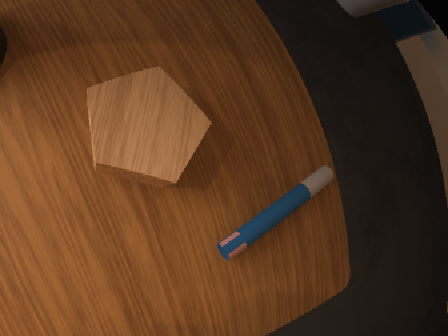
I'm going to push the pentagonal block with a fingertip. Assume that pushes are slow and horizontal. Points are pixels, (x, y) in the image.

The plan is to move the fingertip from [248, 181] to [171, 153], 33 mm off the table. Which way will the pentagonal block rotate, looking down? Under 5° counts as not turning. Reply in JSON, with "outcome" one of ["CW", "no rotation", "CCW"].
{"outcome": "CW"}
